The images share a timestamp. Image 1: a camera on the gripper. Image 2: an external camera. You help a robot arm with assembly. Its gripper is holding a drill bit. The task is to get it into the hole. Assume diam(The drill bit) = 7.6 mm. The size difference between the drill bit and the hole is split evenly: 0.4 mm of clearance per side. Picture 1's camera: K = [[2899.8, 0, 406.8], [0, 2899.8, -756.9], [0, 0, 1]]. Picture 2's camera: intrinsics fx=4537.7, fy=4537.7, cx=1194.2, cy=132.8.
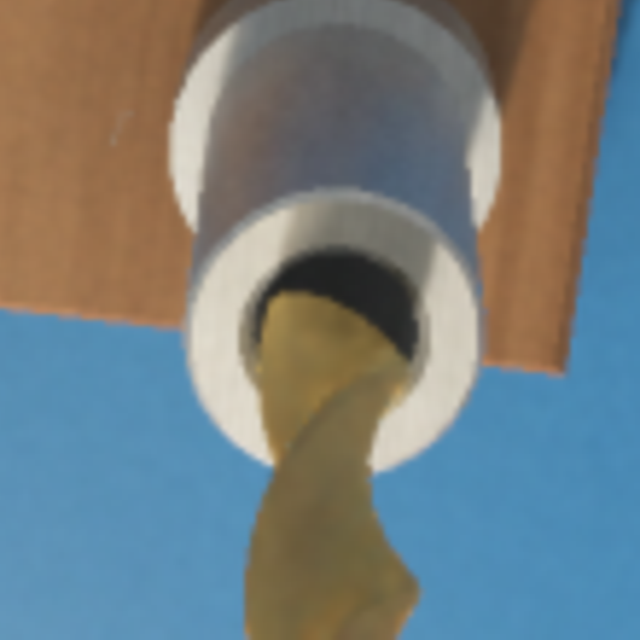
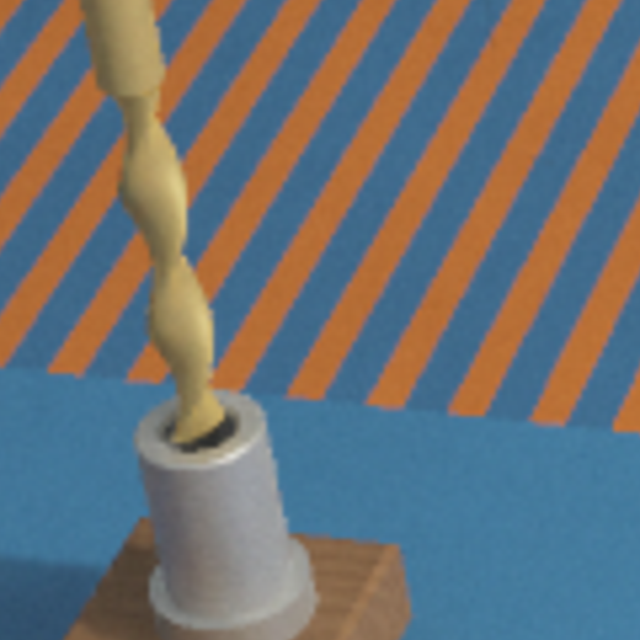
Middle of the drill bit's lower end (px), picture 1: [335, 339]
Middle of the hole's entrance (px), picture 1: [335, 338]
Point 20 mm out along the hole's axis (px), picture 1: [333, 557]
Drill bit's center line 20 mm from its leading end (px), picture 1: [333, 562]
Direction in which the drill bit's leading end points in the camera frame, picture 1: [-0.02, -0.10, 0.99]
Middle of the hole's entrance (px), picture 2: [199, 426]
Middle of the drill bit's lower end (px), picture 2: [198, 425]
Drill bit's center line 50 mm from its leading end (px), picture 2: [128, 70]
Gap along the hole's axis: 0.2 mm
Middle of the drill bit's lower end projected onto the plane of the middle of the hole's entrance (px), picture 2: [199, 426]
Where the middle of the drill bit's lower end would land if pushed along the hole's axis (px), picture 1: [335, 337]
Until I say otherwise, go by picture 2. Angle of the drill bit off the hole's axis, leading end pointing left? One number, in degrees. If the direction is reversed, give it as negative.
0
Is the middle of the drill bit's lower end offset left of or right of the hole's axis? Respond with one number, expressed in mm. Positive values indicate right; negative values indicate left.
0.0
